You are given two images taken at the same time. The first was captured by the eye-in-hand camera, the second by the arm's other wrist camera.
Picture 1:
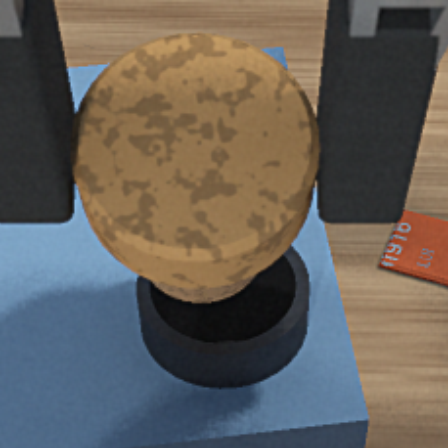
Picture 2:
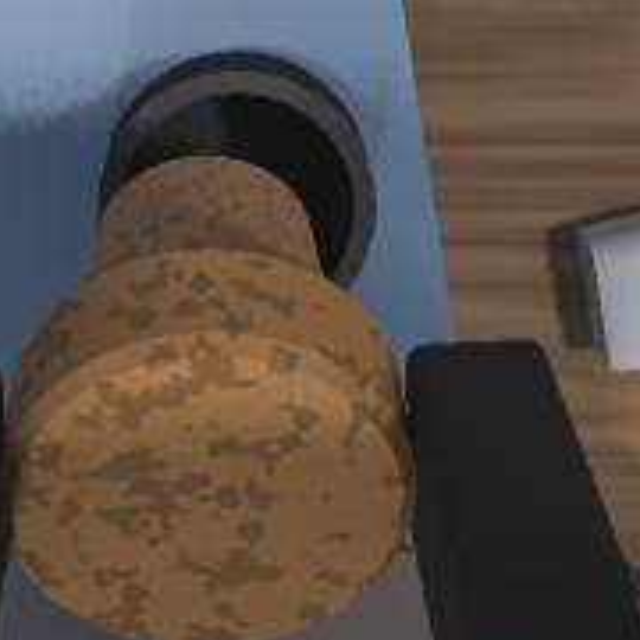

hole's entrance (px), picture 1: [222, 284]
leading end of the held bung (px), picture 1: [201, 240]
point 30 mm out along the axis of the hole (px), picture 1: [217, 114]
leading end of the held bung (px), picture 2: [204, 246]
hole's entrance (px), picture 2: [237, 208]
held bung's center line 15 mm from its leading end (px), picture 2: [206, 381]
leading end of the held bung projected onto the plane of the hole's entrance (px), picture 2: [206, 210]
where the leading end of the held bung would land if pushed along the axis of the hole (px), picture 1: [203, 285]

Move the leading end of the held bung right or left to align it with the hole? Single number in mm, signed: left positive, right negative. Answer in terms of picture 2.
-2.6

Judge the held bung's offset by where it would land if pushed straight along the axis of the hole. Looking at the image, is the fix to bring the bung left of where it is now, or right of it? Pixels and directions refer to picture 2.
The fix is to bring it right.

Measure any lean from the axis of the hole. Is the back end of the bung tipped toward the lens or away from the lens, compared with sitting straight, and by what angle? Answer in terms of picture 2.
Away from the lens, 18.9°

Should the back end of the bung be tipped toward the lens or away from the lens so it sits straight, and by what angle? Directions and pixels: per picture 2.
Toward the lens, 18.9°

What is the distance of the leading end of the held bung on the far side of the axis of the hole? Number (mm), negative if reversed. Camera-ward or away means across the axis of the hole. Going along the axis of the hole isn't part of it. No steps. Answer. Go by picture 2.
+0.2

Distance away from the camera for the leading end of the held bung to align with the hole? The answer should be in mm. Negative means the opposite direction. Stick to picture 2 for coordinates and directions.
-0.2

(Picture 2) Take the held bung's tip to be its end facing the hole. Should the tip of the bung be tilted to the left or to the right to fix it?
The tip should be tilted to the right.

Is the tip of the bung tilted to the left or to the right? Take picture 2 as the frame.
The tip is tilted to the left.
